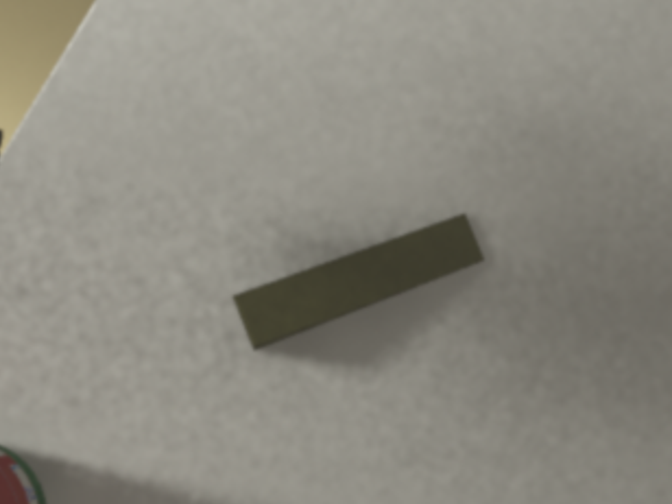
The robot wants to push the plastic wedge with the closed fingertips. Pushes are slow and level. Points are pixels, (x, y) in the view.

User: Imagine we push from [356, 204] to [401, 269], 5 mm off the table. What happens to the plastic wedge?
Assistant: It slides, and turns clockwise by about 20° (seen from above).
